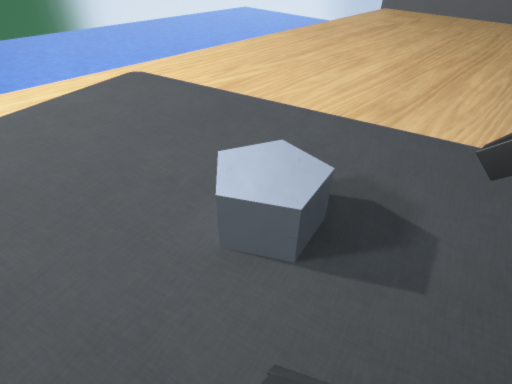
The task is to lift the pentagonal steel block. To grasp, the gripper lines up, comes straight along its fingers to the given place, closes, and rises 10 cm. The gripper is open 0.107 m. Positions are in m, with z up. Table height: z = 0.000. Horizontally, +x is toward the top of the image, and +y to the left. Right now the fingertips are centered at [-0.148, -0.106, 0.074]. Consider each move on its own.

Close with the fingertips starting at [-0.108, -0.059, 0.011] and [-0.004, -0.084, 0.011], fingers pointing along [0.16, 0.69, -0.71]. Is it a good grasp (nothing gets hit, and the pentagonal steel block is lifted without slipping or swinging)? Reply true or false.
true

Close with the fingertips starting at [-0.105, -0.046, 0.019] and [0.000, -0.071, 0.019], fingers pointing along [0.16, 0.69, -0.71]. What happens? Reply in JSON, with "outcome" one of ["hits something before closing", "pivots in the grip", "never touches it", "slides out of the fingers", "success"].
{"outcome": "success"}

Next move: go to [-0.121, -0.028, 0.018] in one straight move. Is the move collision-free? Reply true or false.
false

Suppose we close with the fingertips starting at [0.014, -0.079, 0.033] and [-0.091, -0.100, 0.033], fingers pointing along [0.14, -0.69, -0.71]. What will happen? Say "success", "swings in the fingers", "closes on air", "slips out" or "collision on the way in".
slips out

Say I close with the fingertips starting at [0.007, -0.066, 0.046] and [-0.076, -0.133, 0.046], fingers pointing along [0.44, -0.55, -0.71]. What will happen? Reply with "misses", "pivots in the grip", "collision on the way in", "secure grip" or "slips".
misses

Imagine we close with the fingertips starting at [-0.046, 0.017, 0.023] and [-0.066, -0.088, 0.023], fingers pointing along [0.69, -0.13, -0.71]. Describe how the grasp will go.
A finger hits the pentagonal steel block on the way in.

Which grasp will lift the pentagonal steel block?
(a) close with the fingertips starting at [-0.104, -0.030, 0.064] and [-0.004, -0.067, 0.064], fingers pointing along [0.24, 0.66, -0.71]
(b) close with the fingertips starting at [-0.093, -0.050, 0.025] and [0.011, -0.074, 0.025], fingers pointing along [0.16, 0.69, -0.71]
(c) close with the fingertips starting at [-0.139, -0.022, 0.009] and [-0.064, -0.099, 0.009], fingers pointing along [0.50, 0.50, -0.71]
(b)

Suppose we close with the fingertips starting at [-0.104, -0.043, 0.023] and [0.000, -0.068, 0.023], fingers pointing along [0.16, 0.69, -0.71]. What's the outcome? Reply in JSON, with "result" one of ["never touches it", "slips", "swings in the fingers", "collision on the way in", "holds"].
{"result": "holds"}

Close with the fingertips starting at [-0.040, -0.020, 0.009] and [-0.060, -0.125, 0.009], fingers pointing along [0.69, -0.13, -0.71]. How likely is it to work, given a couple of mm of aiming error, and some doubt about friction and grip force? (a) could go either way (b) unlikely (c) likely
c

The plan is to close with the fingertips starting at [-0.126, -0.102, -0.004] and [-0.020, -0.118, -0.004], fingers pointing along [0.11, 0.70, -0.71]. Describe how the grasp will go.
A finger hits the table on the way in.
